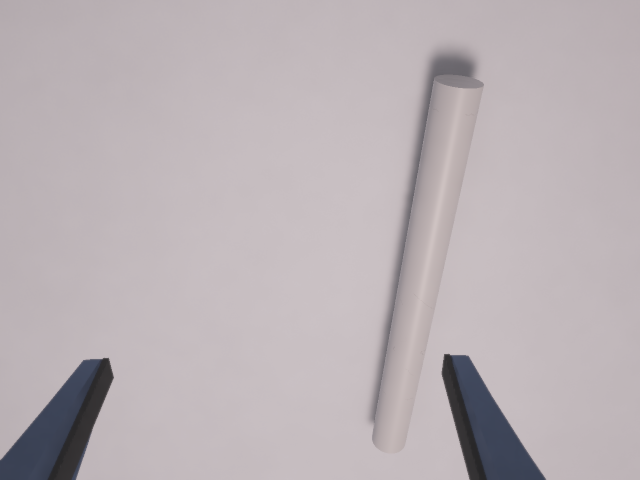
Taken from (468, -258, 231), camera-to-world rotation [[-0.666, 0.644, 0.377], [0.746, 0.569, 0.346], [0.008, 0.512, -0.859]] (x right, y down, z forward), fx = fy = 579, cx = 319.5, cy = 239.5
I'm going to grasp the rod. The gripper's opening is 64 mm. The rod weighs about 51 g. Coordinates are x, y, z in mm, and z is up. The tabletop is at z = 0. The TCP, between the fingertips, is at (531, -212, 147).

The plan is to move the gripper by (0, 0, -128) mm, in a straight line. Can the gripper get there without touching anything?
Yes.

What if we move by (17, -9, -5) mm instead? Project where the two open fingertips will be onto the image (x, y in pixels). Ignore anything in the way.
(36, 375) and (347, 371)
